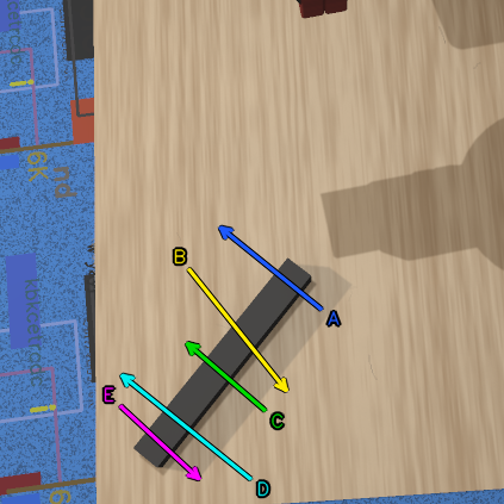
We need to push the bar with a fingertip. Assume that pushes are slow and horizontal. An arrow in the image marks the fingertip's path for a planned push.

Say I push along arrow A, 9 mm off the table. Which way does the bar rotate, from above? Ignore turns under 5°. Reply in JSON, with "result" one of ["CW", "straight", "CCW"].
{"result": "CCW"}
